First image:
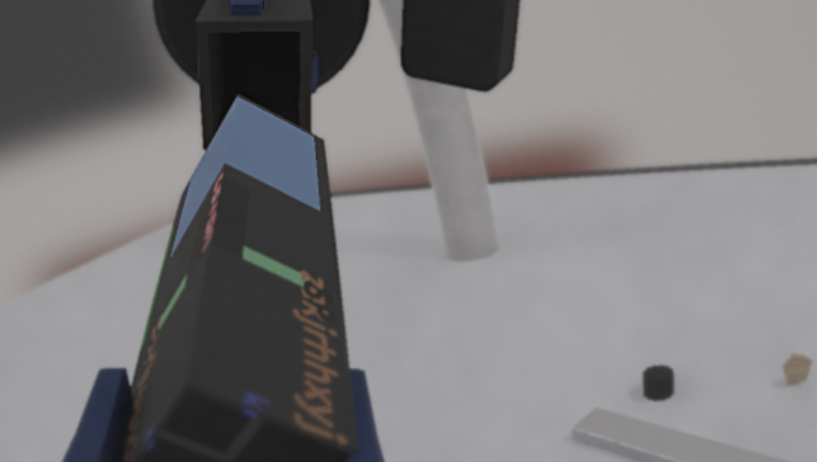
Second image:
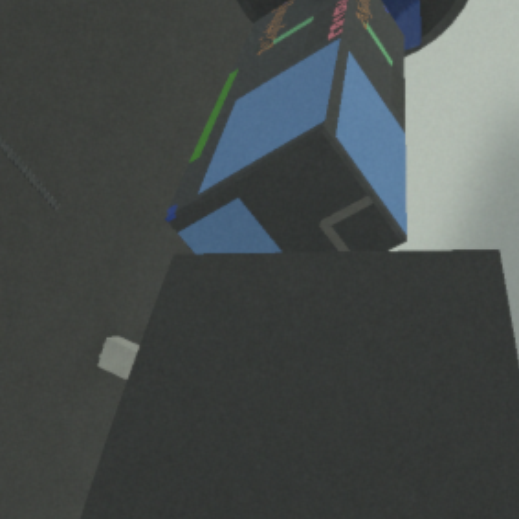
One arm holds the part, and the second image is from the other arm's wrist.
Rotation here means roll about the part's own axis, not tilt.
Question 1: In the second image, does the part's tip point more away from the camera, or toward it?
Toward
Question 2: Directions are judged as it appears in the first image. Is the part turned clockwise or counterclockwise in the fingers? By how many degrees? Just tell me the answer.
30.0° clockwise
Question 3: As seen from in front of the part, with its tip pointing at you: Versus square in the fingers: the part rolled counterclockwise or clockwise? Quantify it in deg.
30.0° counterclockwise
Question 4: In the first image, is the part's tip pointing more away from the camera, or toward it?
Away
